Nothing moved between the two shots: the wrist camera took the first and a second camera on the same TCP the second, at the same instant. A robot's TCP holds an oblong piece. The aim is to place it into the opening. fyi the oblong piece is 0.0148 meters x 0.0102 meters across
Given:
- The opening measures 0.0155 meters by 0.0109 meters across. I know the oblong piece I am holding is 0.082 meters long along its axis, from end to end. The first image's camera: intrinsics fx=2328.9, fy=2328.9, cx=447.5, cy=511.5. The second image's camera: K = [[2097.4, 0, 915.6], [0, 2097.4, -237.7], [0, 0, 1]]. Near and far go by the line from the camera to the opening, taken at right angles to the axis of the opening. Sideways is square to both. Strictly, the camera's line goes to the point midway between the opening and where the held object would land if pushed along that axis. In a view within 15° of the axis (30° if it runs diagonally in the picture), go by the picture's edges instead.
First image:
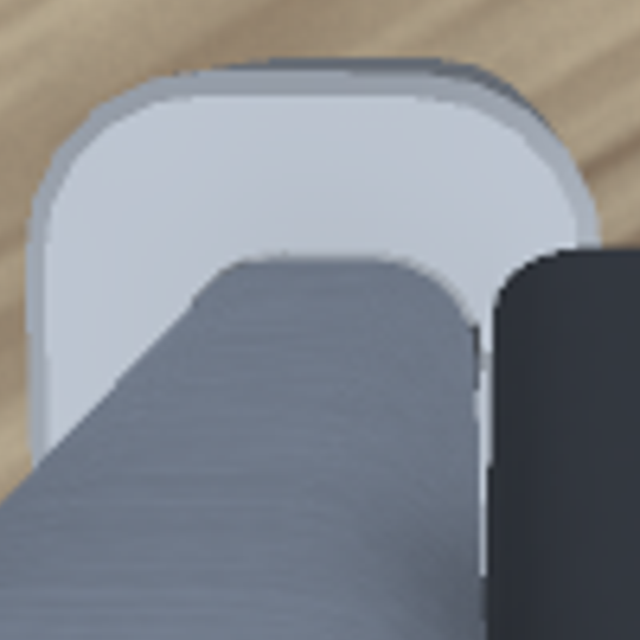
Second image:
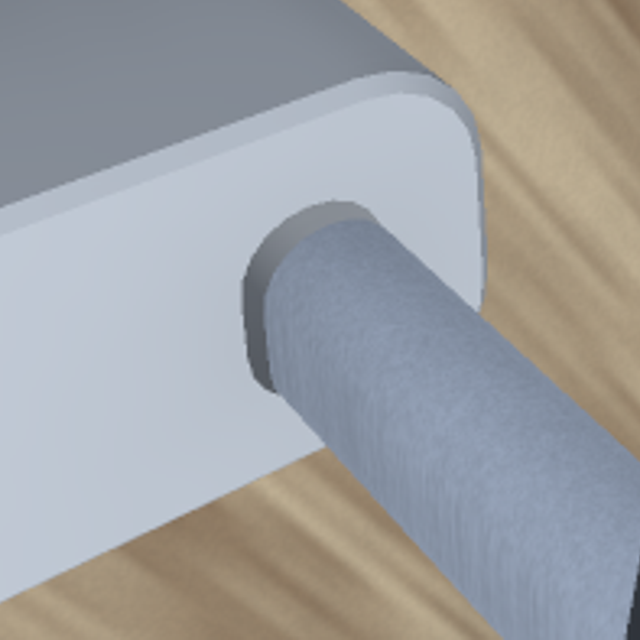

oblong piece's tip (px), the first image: (327, 361)
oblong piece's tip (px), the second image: (333, 311)
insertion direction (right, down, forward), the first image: [0.01, -0.21, 0.98]
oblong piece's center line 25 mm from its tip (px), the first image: (290, 452)
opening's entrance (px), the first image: (329, 359)
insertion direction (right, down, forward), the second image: [-0.67, -0.30, 0.68]
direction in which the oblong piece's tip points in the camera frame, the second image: [-0.67, -0.31, 0.68]
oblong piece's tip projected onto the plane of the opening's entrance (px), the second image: (319, 298)
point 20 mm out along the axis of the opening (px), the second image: (466, 448)
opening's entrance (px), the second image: (317, 299)
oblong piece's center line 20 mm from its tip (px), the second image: (485, 464)
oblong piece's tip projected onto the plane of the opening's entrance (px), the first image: (329, 355)
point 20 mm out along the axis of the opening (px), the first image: (301, 426)
